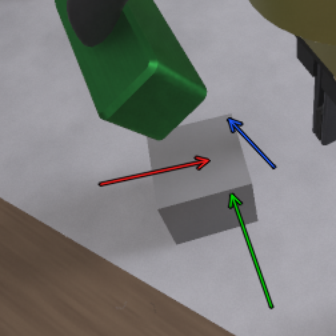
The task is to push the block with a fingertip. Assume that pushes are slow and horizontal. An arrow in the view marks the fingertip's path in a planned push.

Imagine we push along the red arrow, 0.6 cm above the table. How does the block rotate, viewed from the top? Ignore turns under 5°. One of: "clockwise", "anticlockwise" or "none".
clockwise
